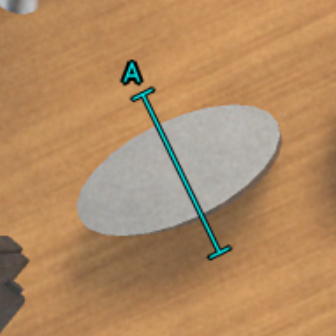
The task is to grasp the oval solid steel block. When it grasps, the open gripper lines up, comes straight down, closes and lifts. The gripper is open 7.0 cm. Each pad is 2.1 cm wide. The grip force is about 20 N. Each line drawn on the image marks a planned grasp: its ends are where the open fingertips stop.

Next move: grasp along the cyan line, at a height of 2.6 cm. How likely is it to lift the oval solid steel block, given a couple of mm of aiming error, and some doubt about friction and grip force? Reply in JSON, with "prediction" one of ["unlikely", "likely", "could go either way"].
{"prediction": "likely"}
